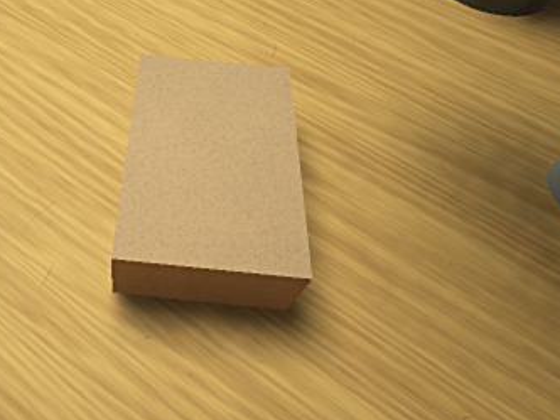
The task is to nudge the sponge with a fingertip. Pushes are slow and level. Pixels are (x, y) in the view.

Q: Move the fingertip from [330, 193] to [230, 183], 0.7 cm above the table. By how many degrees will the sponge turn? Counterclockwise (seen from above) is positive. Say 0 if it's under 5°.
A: 0
